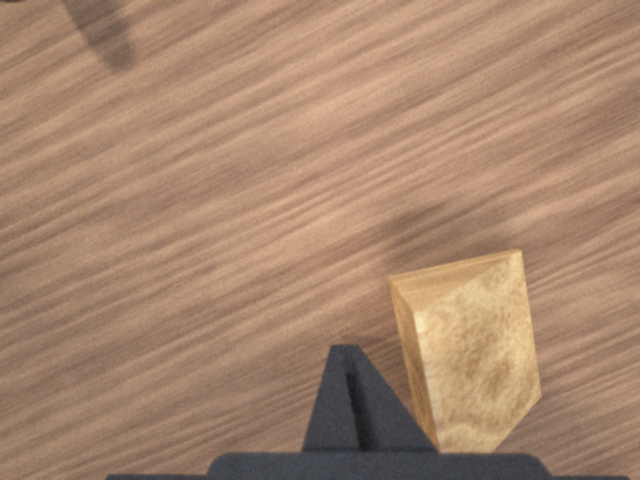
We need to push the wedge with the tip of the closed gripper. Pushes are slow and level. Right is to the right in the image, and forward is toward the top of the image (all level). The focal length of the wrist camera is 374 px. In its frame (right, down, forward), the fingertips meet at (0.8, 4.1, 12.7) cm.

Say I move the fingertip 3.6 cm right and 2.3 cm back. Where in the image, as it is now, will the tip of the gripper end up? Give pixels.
(445, 421)

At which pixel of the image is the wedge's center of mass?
(459, 355)

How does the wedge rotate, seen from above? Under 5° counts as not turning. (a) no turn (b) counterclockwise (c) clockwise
b
